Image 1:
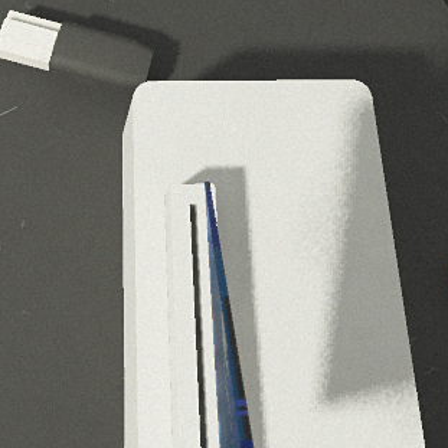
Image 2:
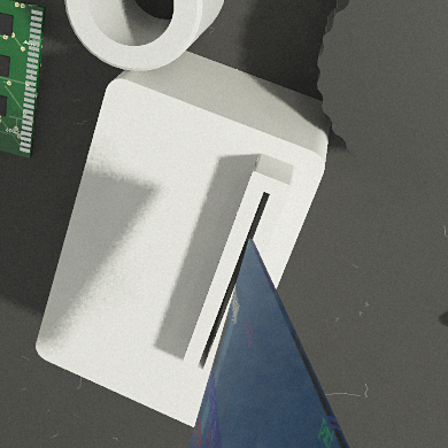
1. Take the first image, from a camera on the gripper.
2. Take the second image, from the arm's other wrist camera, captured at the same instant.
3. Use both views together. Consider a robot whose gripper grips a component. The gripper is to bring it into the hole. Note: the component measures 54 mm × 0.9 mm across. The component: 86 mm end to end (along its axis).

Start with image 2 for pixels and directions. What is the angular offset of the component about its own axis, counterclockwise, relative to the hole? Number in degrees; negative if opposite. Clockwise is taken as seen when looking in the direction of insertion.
2
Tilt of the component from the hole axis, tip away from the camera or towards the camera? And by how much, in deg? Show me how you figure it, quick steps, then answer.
Tip at [214, 365]
20 mm back along its center line: [219, 412]
If it were straight, that would be at [190, 445]
The difference has a component of 33.3 px towards the camera
At about 4.4 px/mm, that's 33.3 / 4.4 = 7.6 mm
Its back end leans asin(7.6 / 20) = 22° that way, so its tip points away from the camera
Answer: 22 deg away
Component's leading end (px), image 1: [216, 347]
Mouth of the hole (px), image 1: [200, 348]
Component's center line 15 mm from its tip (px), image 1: [220, 389]
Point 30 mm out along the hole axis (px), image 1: [227, 344]
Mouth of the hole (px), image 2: [231, 284]
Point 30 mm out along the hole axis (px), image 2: [204, 372]
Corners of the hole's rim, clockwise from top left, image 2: [262, 194], [269, 196], [203, 367], [198, 364]
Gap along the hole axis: 27.5 mm
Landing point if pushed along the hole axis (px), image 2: [237, 286]
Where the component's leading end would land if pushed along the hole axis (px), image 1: [192, 350]
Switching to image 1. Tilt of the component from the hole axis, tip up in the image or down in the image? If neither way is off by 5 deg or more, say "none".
Up
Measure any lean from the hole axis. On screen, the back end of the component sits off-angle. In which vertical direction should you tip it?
Up
